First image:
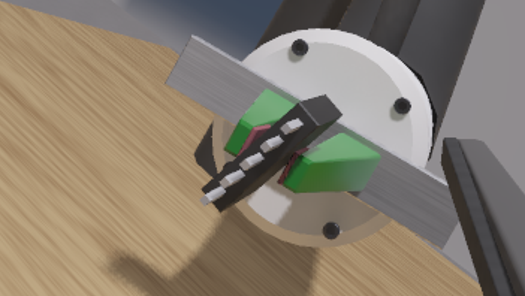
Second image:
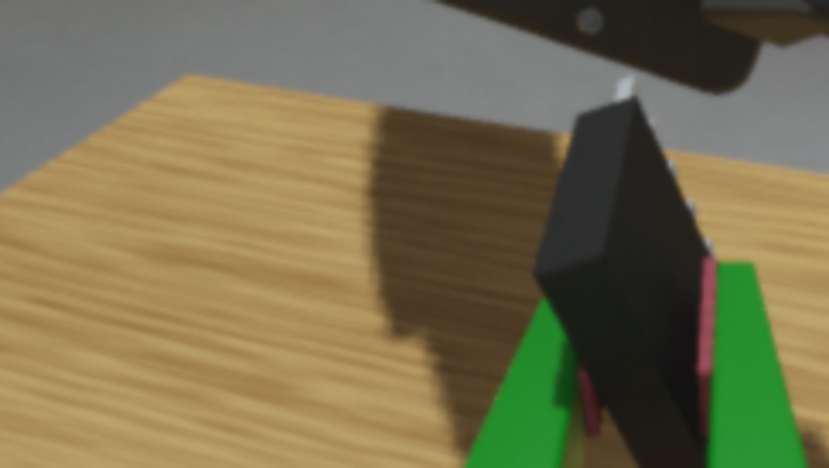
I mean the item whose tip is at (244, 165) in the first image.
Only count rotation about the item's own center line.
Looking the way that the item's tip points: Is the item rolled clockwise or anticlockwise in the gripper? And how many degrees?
anticlockwise, 19.4°
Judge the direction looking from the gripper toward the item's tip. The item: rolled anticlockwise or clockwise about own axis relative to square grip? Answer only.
anticlockwise
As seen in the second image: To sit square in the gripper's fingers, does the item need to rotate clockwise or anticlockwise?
clockwise
